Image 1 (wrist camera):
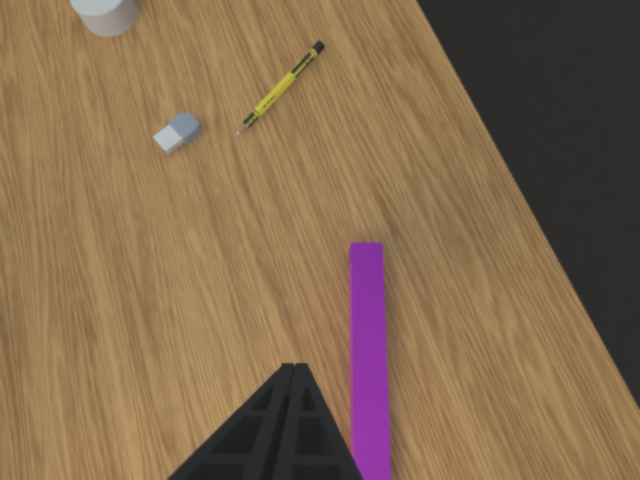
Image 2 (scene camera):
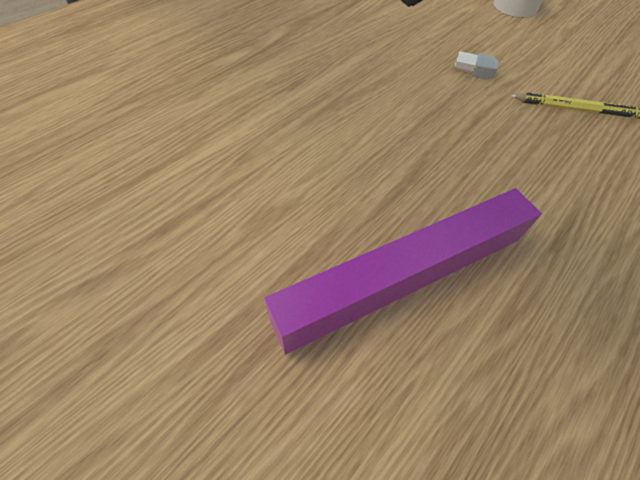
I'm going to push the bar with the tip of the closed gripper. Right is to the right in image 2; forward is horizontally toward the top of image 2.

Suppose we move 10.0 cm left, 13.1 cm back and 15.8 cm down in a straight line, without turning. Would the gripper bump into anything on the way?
Yes.
